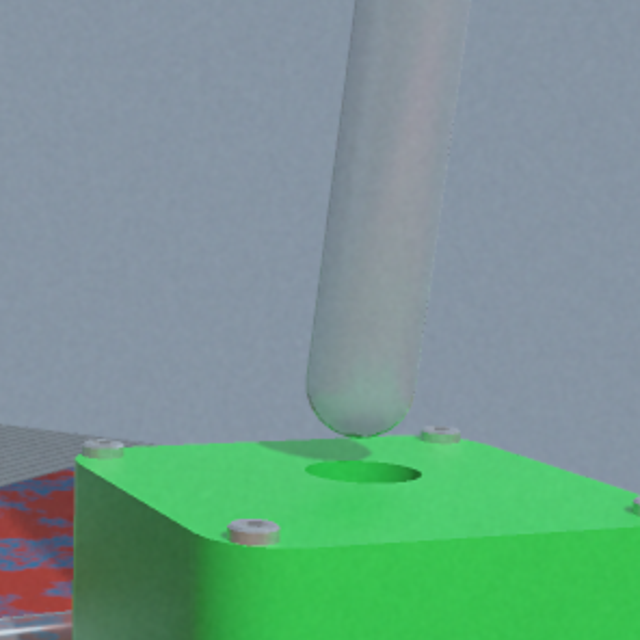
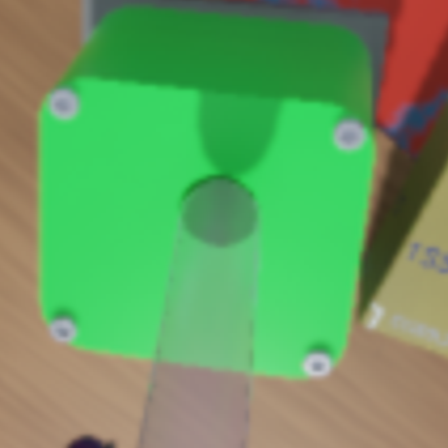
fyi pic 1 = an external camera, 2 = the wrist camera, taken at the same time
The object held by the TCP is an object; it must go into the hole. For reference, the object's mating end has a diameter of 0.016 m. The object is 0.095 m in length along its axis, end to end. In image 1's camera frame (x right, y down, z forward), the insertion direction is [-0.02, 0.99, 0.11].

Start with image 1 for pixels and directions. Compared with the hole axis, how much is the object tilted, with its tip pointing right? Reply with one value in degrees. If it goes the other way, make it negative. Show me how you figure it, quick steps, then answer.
Tip at (353, 435)
50 mm back along its center line: (399, 94)
If it were straight, that would be at (365, 92)
The difference has a component of 34.1 px right
At about 7.09 px/mm, that's 34.1 / 7.09 = 4.8 mm
Its tail end leans asin(4.8 / 50) = 6° that way, so its tip points left
So: -6

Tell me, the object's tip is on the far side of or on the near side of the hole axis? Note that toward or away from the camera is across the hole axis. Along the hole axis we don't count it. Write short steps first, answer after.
Image 1: tip at (353, 435), hole at (363, 471)
Image 2: tip at (222, 200), hole at (219, 211)
Let g be the gap along the axis, d the offset away from image 1's camera, and s the offset to the right in image 1
s ≈ -1.6 mm
In image 1 it looks 5.2 mm out along the axis: 0.98 g + 0.19 d = 5.2
In image 2 it looks -2.4 mm out along the axis: 0.5 g - 0.82 d + 0.28 s = -2.4
Solving: g = 4.3 mm, d = 5.0 mm
So: far side
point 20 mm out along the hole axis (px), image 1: (368, 333)
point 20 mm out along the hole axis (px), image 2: (205, 263)
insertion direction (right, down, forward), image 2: [0.19, -0.27, 0.94]
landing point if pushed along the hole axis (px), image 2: (225, 189)
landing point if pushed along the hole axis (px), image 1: (352, 464)

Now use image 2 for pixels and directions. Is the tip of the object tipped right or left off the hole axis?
left

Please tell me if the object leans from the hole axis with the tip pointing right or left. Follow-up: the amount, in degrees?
left, 4°

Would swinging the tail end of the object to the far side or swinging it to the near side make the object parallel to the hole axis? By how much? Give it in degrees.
near side, 4°

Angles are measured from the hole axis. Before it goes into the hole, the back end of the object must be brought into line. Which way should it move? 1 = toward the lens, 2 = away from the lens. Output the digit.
1
